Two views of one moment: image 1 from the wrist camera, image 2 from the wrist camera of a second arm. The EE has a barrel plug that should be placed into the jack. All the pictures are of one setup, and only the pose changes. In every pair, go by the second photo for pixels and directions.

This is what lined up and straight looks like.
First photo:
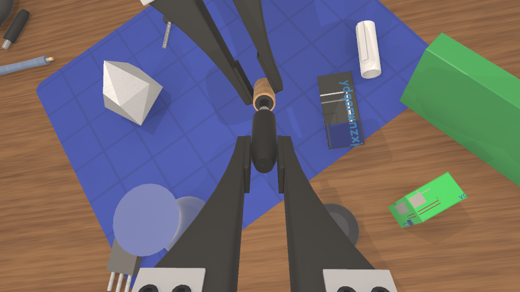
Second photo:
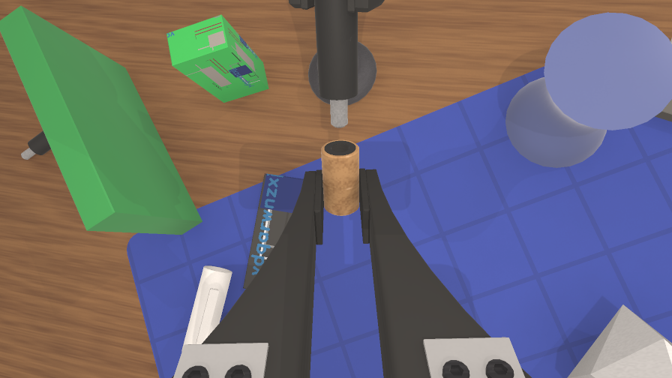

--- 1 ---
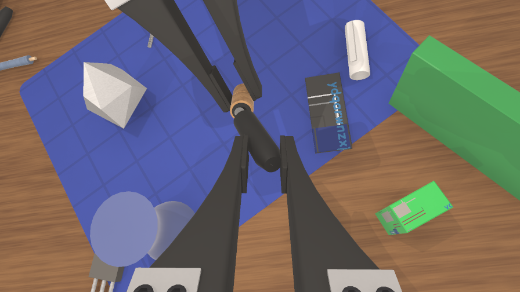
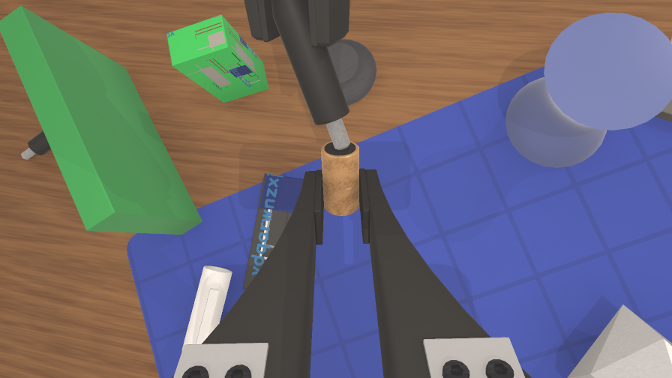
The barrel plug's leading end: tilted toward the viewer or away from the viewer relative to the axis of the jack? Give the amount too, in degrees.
toward, 8°
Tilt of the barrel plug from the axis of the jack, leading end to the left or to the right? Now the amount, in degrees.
right, 18°

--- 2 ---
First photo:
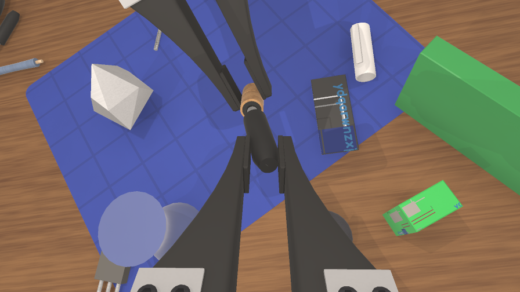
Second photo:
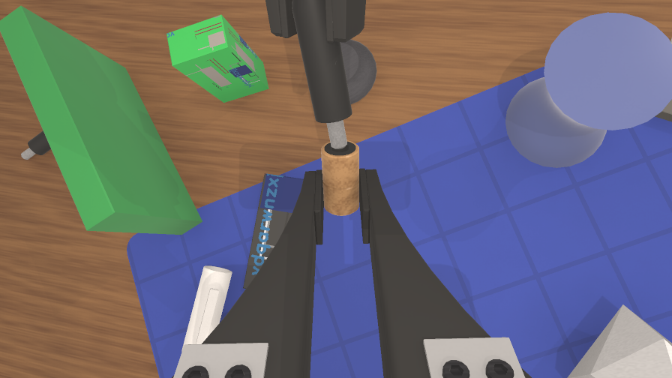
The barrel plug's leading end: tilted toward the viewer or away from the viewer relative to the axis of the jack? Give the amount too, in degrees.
toward, 4°
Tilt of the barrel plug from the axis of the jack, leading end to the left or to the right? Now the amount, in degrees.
right, 8°

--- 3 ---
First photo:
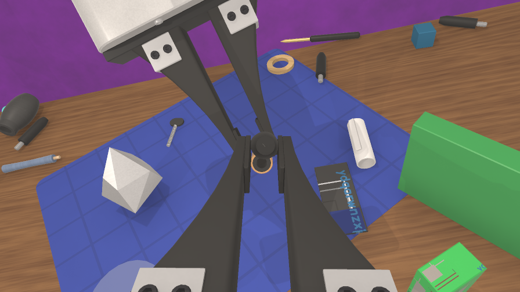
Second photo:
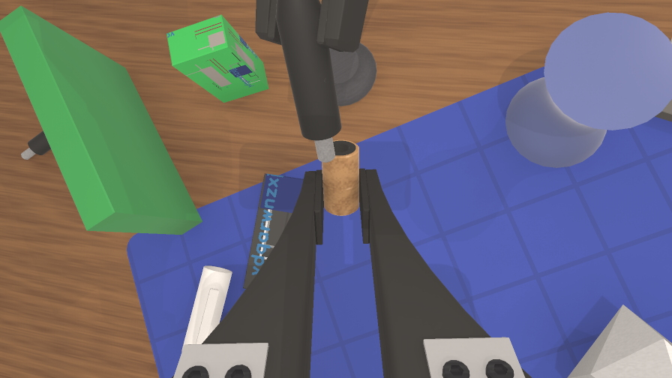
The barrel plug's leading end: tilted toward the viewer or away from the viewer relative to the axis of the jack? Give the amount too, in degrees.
away, 6°
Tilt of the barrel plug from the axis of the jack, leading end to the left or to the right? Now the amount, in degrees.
right, 6°

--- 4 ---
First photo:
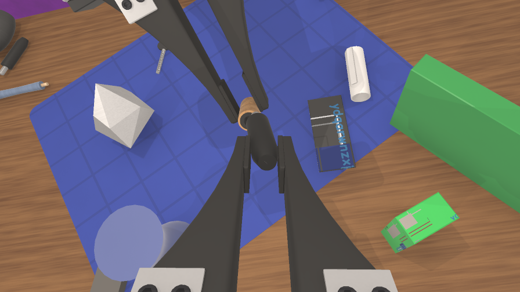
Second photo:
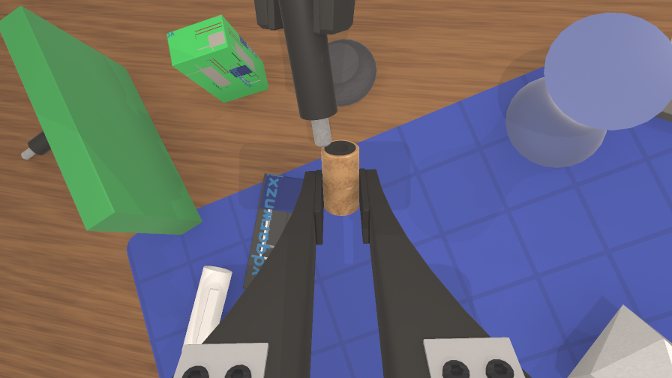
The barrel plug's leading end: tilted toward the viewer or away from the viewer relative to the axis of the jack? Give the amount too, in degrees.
toward, 3°
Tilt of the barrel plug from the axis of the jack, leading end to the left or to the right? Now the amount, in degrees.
right, 6°

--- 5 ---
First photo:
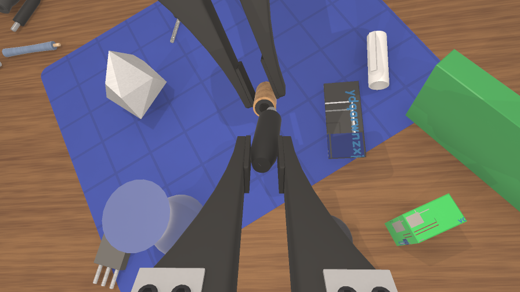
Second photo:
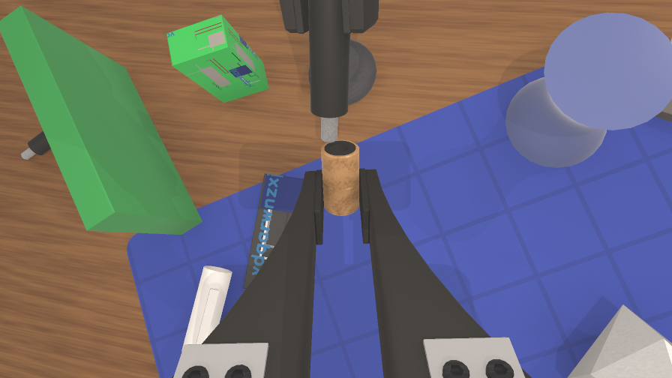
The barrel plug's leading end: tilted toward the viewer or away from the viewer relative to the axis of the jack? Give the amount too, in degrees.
away, 1°
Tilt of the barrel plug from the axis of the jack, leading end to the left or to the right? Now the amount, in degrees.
left, 2°
